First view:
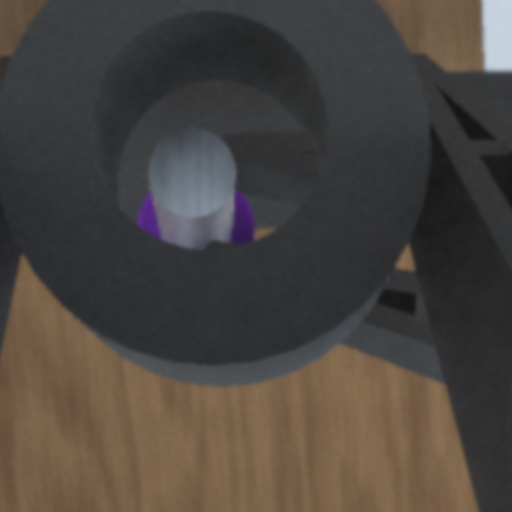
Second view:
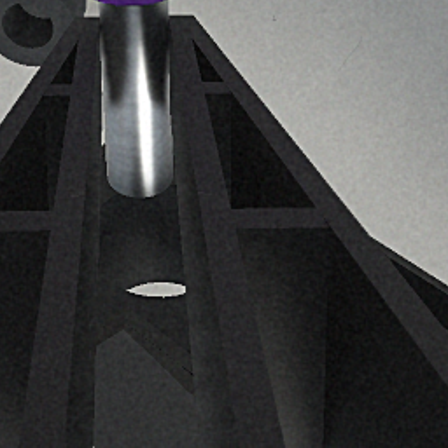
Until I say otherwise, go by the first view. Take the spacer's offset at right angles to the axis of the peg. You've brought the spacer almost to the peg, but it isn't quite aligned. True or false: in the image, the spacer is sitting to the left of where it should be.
False

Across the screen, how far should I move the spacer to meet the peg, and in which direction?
3 mm to the left

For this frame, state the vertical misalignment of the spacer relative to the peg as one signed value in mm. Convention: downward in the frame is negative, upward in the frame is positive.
-3 mm

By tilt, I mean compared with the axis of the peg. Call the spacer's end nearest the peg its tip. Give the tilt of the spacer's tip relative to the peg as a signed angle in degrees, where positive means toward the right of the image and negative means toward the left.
+2°
